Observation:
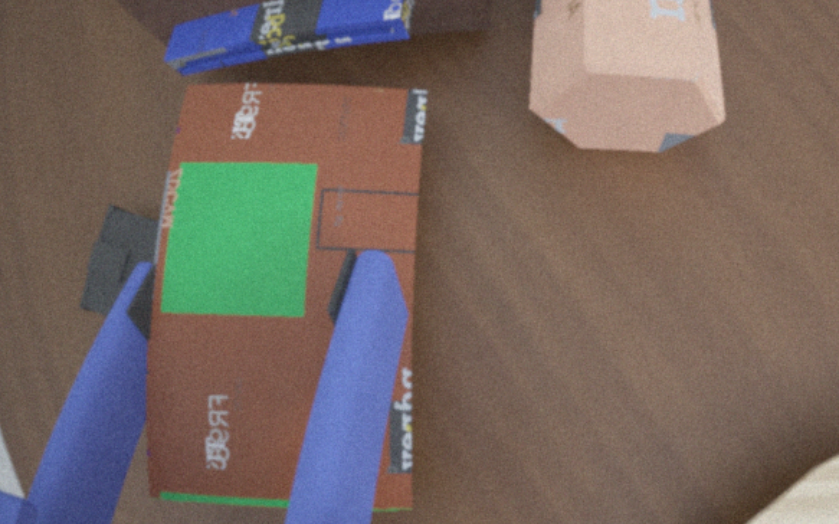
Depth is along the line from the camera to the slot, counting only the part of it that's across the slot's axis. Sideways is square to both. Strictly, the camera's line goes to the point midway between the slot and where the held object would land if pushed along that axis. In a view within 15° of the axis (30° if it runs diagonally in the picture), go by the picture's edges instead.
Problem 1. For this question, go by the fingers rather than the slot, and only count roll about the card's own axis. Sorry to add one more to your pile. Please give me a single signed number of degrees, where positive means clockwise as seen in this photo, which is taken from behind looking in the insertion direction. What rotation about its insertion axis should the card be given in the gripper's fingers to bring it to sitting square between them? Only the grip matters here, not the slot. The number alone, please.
-17.3
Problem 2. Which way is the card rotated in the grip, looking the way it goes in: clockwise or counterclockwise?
clockwise
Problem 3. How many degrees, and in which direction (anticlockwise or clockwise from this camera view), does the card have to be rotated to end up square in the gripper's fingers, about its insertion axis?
17.3°, anticlockwise
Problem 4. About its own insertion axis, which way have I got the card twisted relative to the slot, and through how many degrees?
Clockwise, through 17.3 degrees.
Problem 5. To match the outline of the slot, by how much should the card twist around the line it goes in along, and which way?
Anticlockwise, 17.3°.
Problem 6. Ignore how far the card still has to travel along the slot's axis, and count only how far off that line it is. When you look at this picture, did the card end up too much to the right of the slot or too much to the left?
right
